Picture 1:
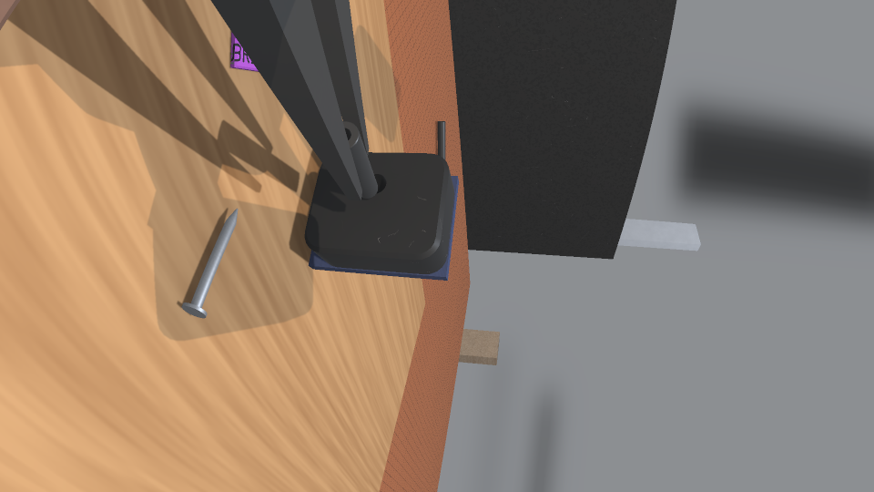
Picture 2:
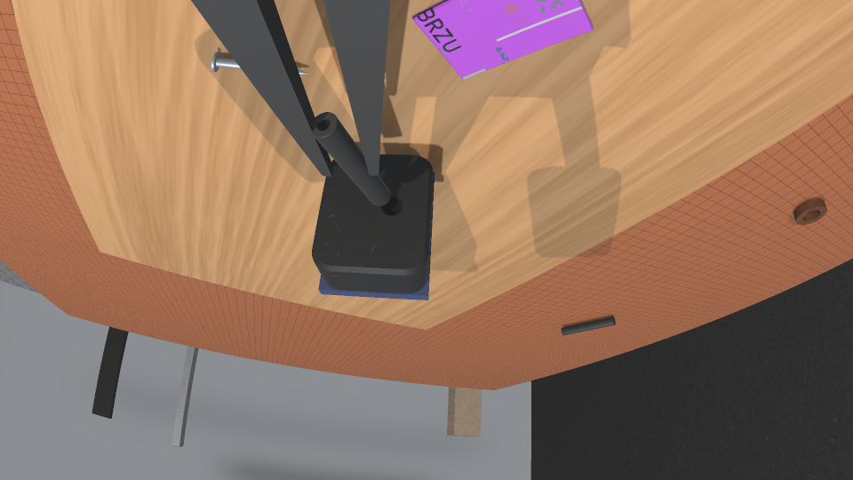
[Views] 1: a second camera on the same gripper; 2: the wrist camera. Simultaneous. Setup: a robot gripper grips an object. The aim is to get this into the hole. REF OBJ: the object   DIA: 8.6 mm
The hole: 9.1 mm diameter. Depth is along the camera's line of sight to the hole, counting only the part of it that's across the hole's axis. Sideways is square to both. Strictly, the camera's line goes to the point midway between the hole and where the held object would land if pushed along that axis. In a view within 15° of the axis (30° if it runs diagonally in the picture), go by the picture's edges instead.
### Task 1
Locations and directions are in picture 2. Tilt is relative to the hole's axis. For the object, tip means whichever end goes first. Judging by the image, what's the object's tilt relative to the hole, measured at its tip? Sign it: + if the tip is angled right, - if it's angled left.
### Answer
13°

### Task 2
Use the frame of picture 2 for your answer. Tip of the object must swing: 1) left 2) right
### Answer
1

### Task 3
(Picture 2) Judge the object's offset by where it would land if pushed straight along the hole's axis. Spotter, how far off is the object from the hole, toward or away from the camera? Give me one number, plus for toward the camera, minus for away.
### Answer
-2.2 mm

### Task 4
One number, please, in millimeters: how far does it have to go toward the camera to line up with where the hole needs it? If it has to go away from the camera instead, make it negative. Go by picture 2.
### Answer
+2.2 mm

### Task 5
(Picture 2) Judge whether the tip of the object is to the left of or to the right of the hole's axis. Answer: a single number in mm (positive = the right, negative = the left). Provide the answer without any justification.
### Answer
-4.0

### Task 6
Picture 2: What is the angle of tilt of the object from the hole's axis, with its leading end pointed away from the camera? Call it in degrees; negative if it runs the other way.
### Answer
+9

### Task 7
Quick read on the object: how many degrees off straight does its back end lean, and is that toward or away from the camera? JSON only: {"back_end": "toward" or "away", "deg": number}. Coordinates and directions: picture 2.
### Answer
{"back_end": "toward", "deg": 9}
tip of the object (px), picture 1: (367, 188)
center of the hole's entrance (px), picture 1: (375, 183)
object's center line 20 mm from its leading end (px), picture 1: (360, 173)
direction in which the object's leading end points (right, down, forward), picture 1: [-0.04, 0.13, 0.99]
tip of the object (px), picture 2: (380, 196)
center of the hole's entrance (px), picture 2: (391, 205)
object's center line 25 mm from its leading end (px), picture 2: (359, 170)
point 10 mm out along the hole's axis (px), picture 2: (390, 192)
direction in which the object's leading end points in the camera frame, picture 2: [0.19, 0.27, 0.94]
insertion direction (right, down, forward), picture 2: [0.00, 0.46, 0.89]
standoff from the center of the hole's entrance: 5.0 mm
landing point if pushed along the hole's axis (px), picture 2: (381, 202)
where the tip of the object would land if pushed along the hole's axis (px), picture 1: (370, 193)

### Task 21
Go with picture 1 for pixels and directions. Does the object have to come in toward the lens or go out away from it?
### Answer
out

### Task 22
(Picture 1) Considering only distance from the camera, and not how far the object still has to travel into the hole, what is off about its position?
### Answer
It is too close to the camera

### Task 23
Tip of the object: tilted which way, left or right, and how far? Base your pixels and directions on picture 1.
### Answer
3° to the left
